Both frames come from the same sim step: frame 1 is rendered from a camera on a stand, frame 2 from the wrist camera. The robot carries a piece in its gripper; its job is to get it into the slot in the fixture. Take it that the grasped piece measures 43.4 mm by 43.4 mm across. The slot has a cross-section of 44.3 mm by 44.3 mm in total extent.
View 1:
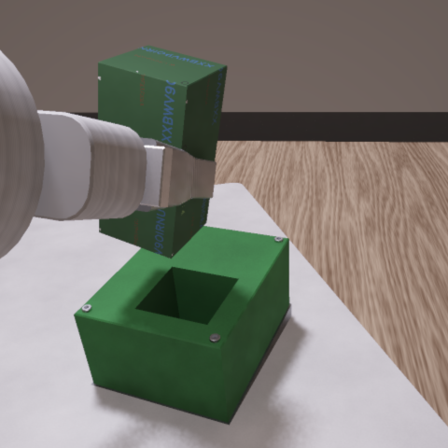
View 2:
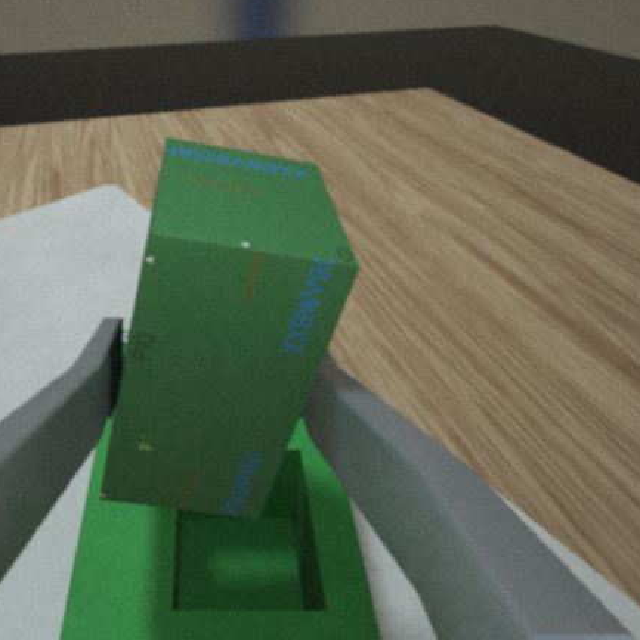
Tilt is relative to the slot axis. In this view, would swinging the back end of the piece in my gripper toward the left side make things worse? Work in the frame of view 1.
No
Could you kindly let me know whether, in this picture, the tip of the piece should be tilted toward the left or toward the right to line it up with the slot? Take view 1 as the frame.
The tip should be tilted toward the right.
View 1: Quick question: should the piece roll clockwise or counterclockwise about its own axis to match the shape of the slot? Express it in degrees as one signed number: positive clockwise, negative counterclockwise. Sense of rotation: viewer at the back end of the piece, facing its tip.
0
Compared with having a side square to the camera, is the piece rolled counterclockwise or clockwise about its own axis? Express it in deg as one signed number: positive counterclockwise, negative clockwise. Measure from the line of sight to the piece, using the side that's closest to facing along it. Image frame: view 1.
-27
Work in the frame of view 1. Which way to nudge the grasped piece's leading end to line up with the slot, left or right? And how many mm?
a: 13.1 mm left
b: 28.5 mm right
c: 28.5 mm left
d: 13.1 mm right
d
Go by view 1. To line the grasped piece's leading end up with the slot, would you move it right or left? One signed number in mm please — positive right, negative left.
13.1
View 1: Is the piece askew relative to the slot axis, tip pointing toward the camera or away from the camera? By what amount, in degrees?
away, 4 degrees
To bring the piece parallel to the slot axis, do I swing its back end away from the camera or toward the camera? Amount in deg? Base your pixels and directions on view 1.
away, 4 degrees
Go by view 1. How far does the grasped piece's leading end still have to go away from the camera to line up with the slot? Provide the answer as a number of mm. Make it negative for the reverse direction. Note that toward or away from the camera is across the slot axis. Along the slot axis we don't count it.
-16.1
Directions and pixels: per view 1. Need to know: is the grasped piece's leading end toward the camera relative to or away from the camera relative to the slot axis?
away
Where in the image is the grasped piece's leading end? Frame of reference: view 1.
(154, 228)
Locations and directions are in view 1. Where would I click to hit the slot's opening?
(188, 293)
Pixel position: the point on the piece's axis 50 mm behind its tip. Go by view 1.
(160, 142)
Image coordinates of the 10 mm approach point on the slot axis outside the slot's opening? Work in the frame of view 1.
(186, 278)
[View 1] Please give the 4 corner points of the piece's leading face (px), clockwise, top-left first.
(98, 232), (140, 200), (206, 223), (171, 259)
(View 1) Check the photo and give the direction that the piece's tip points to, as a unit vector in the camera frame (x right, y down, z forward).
[-0.13, 0.80, 0.59]
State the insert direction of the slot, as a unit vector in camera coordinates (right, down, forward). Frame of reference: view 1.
[0.07, 0.82, 0.57]
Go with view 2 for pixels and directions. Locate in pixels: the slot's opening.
(244, 520)
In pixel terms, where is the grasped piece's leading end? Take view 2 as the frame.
(182, 431)
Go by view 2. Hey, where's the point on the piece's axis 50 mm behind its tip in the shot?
(216, 309)
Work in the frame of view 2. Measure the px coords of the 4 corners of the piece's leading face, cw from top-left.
(122, 361), (245, 379), (258, 519), (98, 500)
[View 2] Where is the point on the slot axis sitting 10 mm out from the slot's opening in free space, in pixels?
(245, 503)
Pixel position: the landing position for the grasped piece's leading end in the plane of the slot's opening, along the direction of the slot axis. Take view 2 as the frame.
(184, 497)
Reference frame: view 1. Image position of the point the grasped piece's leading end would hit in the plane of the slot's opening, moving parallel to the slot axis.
(163, 281)
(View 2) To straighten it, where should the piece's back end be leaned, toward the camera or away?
It should be leaned toward the camera.
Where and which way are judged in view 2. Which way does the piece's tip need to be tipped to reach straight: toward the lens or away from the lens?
Away from the lens, by 3°.
